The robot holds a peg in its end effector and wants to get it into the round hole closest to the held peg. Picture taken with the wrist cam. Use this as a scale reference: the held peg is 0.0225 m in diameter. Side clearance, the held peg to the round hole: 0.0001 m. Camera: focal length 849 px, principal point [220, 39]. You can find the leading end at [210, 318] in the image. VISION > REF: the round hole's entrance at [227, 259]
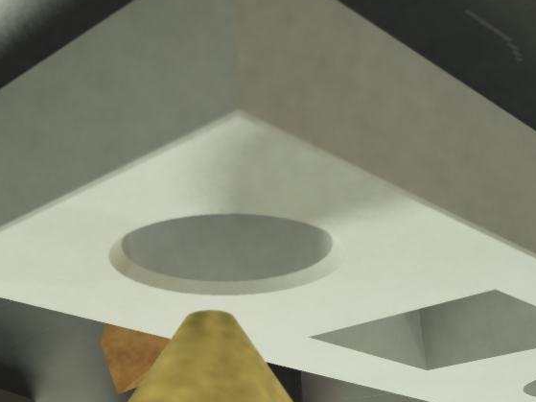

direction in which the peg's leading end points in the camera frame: [-0.01, -0.79, 0.61]
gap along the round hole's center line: 6.3 mm
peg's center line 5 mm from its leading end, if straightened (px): [210, 370]
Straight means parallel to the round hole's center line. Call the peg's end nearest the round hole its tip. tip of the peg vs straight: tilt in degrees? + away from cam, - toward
+4°
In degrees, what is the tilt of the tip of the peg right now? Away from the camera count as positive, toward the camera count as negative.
+4°
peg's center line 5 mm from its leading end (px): [210, 369]
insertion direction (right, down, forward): [-0.01, -0.83, 0.56]
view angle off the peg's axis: 70°
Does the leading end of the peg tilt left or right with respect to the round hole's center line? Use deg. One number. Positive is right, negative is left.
0
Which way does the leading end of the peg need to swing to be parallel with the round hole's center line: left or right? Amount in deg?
0°
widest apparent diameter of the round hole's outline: 213 px
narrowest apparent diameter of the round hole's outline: 73 px
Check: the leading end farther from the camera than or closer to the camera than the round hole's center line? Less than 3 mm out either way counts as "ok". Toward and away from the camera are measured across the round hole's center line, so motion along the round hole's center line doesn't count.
ok
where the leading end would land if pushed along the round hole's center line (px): [210, 258]
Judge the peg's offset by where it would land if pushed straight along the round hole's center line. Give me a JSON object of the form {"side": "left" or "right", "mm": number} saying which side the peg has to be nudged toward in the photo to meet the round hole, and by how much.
{"side": "right", "mm": 1.8}
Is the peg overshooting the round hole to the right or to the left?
left
